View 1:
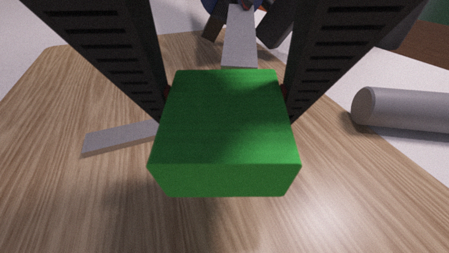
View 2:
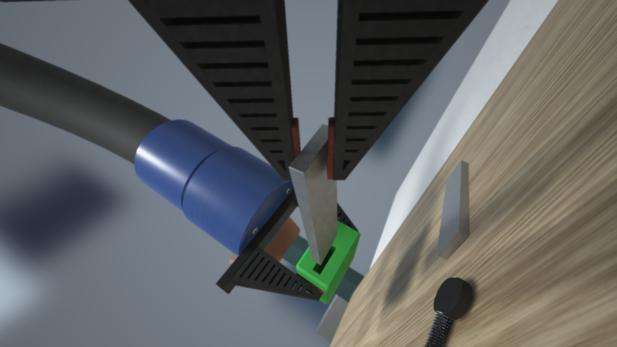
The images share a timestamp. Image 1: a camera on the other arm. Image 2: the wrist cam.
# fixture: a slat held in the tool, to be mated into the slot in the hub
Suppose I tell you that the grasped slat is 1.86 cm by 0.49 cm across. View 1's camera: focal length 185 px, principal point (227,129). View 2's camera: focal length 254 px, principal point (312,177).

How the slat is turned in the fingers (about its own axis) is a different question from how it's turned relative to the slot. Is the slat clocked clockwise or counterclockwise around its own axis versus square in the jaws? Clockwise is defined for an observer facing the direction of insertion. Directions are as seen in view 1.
Clockwise
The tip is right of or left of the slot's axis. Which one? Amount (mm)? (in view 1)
0 mm
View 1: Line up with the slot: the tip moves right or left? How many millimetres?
0 mm
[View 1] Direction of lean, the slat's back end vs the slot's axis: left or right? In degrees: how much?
Right, 3°
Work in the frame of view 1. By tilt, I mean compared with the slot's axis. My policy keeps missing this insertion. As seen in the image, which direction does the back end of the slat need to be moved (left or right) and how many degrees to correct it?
Left, 3 degrees
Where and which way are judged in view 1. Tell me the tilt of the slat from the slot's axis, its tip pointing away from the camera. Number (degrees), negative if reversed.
1
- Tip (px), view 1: (238,70)
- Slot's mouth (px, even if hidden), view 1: (240,91)
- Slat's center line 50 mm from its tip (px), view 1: (240,26)
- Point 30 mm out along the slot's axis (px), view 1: (238,56)
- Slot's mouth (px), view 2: (324,258)
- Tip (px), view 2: (325,247)
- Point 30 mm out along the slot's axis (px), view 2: (325,237)
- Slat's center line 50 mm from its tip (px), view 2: (320,202)
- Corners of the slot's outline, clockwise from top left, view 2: (329,243), (336,247), (320,274), (312,269)
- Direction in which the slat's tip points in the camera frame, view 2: [0.08, 0.58, 0.81]
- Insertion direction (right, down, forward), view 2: [0.03, 0.60, 0.80]
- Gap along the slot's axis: 16 mm
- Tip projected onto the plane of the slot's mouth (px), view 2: (324,258)
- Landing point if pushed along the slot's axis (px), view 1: (240,91)
